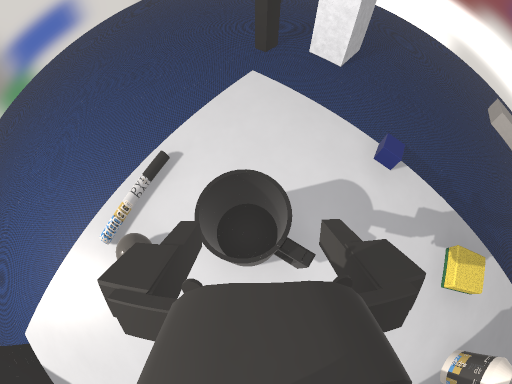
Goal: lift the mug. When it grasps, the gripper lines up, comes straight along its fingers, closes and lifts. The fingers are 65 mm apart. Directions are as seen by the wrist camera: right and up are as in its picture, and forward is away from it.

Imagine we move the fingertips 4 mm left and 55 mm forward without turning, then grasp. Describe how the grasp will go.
A finger hits the mug on the way in.
